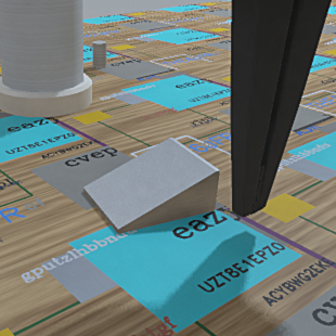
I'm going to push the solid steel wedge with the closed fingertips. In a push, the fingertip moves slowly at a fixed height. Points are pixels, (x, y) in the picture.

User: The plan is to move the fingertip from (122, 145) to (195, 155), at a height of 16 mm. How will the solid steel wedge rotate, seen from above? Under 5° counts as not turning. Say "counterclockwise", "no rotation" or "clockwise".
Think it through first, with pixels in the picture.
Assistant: In the picture, it goes mostly right.
The center of mass is at (159, 185). Projected to the push's height, it's at (160, 174).
The push's line passes above the center of mass.
Pushing right, above the center of mass, turns it clockwise.
Answer: clockwise
